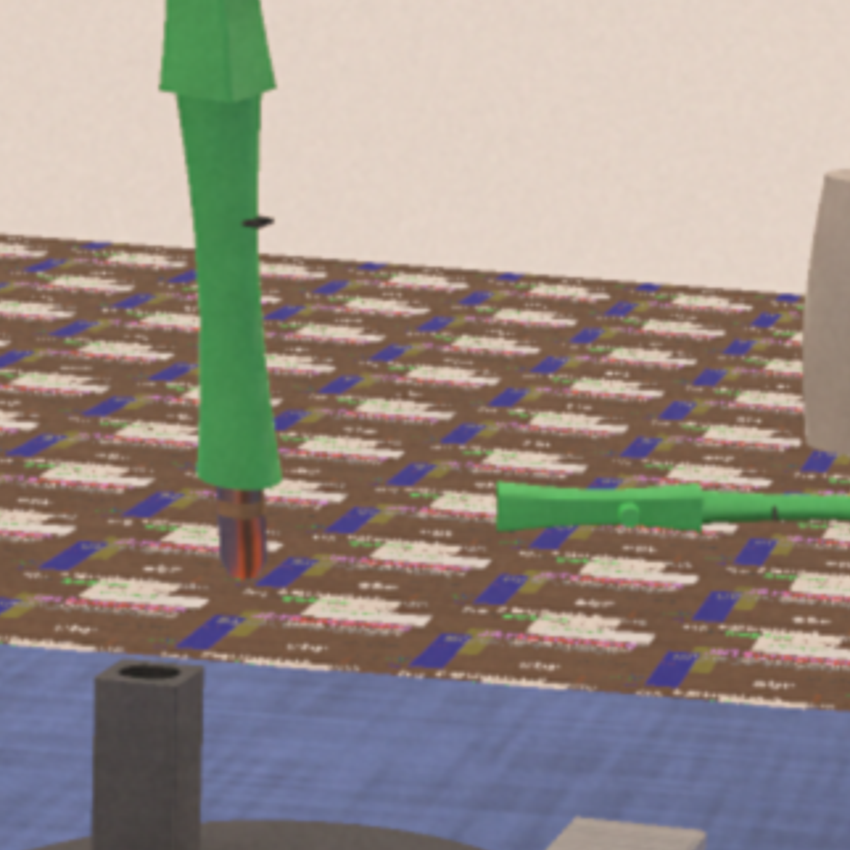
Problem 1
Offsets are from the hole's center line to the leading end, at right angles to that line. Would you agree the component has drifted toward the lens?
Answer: No
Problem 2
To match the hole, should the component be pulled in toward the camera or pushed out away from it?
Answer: Pulled in
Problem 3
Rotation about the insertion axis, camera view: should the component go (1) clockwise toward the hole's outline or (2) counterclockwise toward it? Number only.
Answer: 2
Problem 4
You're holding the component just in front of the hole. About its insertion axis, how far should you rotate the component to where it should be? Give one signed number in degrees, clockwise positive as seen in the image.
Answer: -19°
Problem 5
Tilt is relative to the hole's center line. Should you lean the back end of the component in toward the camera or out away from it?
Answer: away
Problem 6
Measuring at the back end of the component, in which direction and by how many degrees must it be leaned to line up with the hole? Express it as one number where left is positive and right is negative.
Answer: -4°
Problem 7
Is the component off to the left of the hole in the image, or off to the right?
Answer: It's off to the right.
